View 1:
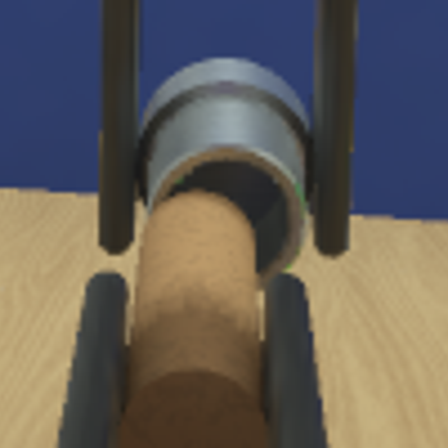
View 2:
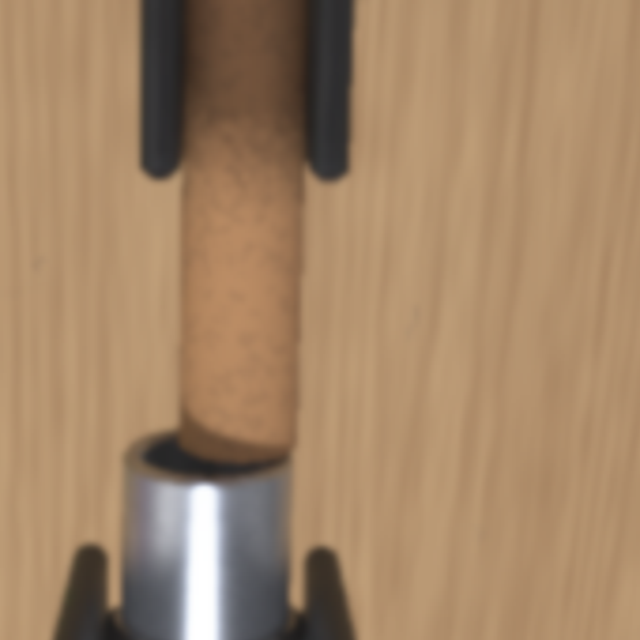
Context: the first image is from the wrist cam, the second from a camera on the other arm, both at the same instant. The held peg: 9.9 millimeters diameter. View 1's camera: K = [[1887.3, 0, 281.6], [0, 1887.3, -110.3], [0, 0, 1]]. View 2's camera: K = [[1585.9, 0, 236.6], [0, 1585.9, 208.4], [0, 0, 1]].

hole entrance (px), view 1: [226, 222]
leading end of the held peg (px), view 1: [197, 246]
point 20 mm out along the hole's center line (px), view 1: [228, 309]
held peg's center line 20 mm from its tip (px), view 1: [195, 333]
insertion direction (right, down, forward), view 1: [-0.04, -0.16, 0.99]
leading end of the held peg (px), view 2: [238, 441]
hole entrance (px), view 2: [208, 452]
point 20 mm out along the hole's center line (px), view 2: [211, 213]
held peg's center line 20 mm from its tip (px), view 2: [242, 206]
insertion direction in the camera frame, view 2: [-0.02, 0.98, 0.19]
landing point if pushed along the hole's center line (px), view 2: [238, 444]
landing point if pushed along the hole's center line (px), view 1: [197, 245]
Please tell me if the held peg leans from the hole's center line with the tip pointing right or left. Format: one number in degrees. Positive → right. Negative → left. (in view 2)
0
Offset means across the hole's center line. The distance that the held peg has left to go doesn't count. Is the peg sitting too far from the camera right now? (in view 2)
Yes
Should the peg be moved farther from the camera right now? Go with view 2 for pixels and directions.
No
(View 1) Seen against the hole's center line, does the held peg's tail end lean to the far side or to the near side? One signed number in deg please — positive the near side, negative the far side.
1
